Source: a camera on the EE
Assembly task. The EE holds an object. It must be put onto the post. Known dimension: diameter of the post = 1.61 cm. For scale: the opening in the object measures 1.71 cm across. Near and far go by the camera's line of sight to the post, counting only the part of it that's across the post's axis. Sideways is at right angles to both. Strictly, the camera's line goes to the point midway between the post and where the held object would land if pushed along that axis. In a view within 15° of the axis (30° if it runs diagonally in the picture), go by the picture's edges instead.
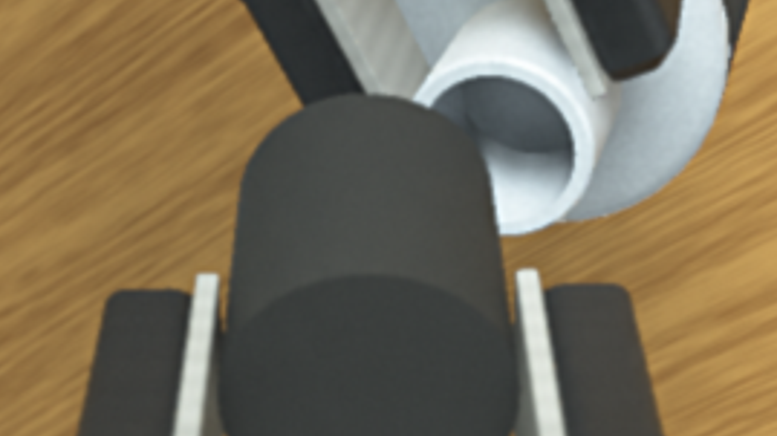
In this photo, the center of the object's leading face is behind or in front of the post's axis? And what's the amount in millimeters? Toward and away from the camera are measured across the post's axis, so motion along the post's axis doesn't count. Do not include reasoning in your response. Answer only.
behind, 7.9 mm
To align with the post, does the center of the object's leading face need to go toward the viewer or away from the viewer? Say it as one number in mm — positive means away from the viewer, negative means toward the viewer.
-7.9
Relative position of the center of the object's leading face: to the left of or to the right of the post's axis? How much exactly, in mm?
left, 6.8 mm
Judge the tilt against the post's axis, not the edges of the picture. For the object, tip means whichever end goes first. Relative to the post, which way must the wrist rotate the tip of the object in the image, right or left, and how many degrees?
Right, 17 degrees
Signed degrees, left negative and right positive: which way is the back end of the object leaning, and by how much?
+17°
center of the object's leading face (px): (366, 206)
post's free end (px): (496, 150)
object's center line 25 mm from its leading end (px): (368, 391)
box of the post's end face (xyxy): [402, 57, 593, 236]
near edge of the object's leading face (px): (423, 102)
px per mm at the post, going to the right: 12.1
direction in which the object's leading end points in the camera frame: [0.00, -0.59, 0.80]
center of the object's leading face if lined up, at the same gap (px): (481, 176)
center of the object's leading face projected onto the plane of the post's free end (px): (383, 180)
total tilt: 17°
